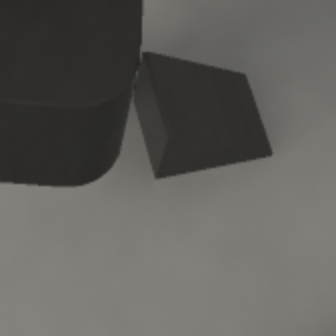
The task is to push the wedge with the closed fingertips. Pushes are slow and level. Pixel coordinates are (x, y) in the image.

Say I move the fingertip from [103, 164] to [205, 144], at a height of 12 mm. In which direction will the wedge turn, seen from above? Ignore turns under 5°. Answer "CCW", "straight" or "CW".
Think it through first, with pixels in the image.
In the image, it goes mostly right.
The center of mass is at [189, 115].
The push's line passes below the center of mass.
Pushing right, below the center of mass, turns it counterclockwise.
Answer: CCW
